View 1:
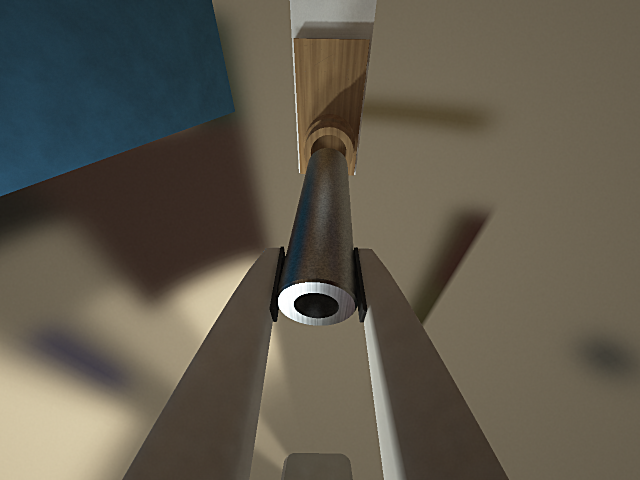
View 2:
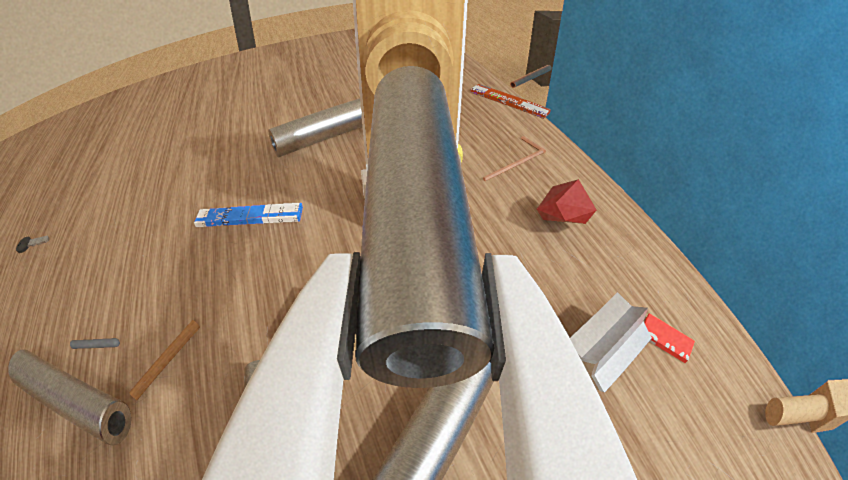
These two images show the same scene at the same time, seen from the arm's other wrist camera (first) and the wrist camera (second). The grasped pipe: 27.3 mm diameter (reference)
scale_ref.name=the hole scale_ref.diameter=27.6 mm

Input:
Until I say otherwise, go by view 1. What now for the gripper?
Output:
It's lined up and straight, so slide it straight in.
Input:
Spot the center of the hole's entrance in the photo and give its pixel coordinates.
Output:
[328, 153]
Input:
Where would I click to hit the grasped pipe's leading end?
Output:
[327, 168]
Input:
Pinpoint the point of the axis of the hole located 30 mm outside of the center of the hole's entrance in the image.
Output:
[327, 170]
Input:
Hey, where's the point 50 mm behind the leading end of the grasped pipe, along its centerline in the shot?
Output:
[324, 209]
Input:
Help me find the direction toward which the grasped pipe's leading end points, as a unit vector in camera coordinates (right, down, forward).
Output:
[0.06, -0.66, 0.75]
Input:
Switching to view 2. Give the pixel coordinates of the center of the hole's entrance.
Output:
[409, 72]
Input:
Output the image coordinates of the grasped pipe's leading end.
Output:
[410, 98]
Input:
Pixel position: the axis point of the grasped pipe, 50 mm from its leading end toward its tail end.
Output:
[414, 177]
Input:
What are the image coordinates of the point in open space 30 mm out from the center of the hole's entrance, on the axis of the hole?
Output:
[410, 103]
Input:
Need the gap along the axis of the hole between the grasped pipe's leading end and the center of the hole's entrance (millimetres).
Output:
26 mm
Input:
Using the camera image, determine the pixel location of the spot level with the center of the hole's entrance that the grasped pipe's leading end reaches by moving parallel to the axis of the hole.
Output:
[409, 72]
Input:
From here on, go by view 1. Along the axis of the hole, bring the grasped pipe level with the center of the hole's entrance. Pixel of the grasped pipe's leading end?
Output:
[328, 153]
